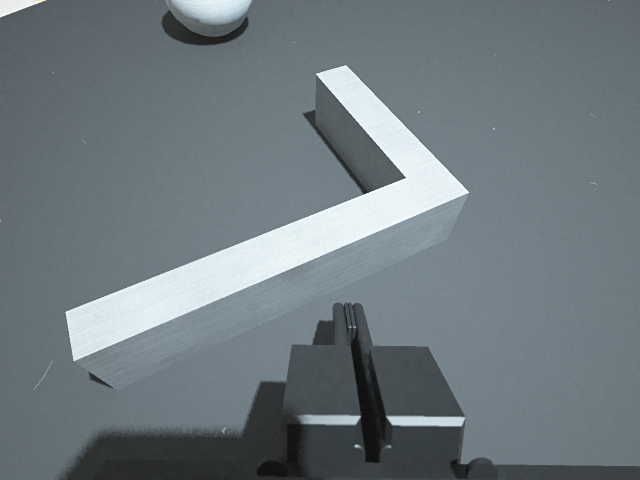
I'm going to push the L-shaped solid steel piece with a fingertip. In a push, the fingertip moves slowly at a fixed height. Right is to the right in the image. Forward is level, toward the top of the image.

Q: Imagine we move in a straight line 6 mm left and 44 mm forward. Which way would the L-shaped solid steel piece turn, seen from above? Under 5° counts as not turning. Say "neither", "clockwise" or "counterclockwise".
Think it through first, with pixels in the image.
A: The push goes from (346, 333) to (326, 229).
In the image, it goes mostly up.
The center of mass is at (323, 216).
The push's line passes through the center of mass.
Pushing up, through the center of mass, slides it with almost no turn.
Answer: neither
